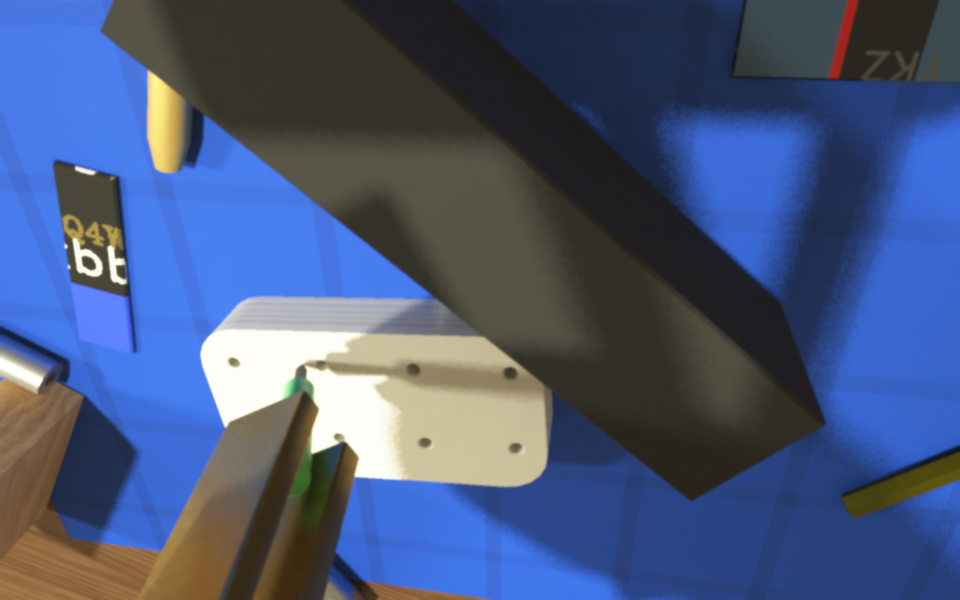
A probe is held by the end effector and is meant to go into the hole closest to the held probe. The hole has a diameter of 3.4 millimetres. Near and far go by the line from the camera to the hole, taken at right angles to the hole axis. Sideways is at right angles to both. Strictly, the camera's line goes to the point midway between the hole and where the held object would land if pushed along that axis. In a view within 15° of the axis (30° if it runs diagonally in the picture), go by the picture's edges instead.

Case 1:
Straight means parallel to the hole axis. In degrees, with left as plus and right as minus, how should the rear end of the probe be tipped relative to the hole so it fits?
+9.7°
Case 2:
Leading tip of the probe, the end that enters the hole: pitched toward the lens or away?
Away
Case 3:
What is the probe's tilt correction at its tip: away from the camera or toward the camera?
The tip needs 24.9° toward the camera.
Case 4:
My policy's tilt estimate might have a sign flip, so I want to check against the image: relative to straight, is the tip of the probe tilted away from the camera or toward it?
The tip is tilted away from the camera.
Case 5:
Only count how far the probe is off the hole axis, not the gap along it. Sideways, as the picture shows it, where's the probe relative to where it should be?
Too far left
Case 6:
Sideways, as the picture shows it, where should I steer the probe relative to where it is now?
Further right
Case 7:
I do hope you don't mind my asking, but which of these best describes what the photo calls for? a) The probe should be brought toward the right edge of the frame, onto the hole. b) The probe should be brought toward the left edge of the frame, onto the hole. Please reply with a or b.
a
